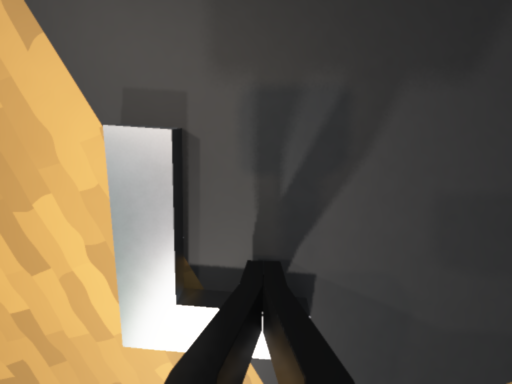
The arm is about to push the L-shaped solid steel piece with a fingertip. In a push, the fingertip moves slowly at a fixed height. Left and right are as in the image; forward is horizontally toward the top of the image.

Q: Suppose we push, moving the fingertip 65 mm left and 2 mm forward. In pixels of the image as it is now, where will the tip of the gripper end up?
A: (132, 275)

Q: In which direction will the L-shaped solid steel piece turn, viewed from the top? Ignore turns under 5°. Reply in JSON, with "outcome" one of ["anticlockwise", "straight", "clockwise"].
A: {"outcome": "straight"}

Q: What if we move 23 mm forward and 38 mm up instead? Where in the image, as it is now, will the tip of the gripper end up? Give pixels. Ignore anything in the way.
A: (262, 291)

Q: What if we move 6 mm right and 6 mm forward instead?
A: (275, 272)
